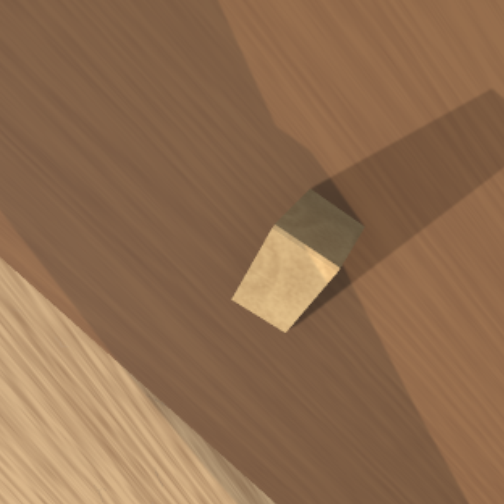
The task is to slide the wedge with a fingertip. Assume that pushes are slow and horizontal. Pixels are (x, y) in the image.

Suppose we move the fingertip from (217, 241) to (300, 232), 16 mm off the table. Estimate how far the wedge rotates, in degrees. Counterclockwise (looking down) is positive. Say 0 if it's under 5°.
-25
